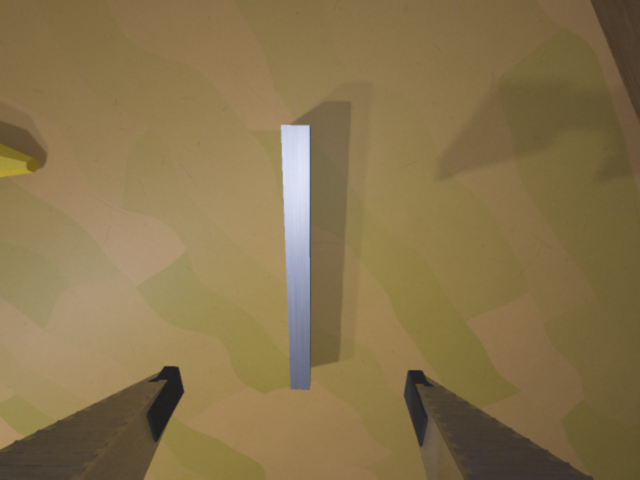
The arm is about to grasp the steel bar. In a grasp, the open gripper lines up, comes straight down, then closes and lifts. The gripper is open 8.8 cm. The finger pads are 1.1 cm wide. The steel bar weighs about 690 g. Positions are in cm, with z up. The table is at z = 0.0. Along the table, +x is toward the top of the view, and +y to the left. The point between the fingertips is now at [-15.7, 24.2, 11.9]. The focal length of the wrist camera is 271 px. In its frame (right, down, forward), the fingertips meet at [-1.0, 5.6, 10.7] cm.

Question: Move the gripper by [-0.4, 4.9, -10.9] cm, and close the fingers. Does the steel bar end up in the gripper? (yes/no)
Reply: no

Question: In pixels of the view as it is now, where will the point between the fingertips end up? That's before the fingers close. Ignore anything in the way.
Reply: [245, 266]

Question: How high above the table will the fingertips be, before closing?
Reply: 1.0 cm

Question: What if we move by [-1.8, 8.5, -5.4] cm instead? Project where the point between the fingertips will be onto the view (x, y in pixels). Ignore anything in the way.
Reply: [164, 327]

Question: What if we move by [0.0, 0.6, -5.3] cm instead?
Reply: [292, 304]

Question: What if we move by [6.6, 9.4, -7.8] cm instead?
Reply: [141, 181]

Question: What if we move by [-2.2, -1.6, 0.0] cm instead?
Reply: [332, 419]
